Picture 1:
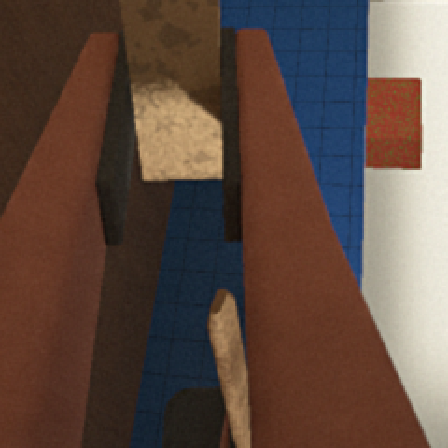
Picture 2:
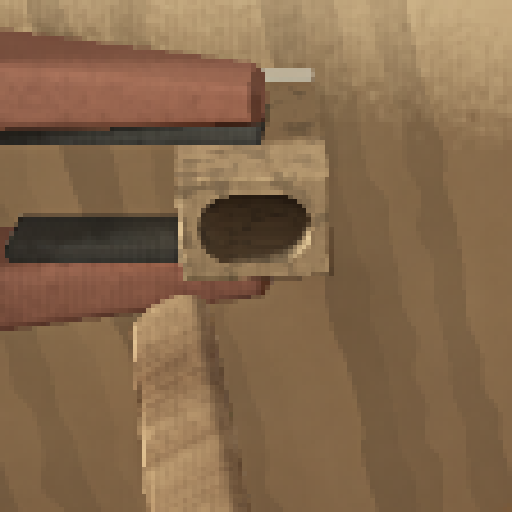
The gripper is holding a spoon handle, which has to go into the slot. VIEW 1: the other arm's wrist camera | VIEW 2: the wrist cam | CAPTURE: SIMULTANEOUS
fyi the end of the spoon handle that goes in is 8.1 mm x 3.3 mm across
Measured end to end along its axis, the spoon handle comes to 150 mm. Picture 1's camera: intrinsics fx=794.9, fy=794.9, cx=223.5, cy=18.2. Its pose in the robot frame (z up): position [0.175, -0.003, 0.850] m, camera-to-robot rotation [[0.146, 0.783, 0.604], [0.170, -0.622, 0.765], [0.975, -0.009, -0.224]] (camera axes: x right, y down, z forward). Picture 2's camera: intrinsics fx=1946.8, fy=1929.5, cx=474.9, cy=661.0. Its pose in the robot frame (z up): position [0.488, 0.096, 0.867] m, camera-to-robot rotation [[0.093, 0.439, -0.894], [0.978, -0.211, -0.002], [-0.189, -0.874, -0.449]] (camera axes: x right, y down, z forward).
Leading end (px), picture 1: (218, 301)
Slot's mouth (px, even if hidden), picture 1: (185, 139)
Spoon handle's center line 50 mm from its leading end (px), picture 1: (241, 412)
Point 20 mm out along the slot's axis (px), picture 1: (191, 216)
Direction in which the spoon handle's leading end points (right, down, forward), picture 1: [-0.09, -0.73, -0.68]
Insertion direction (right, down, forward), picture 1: [-0.02, -0.78, -0.63]
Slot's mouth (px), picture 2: (254, 229)
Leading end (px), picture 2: (169, 309)
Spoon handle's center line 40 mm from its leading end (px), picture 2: (192, 468)
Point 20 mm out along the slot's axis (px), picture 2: (259, 297)
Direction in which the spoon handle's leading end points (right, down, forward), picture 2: [-0.18, -0.48, 0.86]
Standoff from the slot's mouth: 0.033 m
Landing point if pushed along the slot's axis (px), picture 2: (173, 194)
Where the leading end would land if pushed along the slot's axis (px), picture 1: (213, 181)

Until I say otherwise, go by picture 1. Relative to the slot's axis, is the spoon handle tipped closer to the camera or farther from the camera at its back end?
Farther

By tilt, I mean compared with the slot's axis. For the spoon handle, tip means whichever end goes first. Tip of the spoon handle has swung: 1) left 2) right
1

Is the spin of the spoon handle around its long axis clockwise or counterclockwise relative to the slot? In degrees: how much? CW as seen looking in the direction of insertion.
Counterclockwise, 22°

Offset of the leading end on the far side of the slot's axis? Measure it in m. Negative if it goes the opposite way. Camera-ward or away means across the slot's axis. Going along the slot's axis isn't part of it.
-0.009

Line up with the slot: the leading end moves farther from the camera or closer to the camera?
Farther
